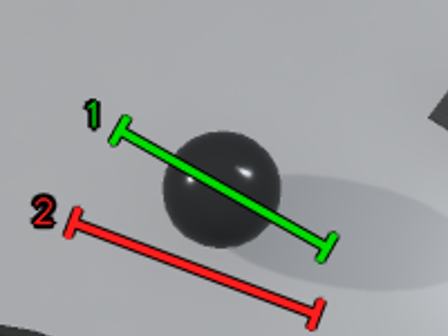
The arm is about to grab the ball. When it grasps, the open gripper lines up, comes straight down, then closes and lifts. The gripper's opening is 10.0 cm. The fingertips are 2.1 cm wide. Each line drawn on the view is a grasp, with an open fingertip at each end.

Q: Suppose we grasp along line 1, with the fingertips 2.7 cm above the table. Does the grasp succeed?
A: Yes.
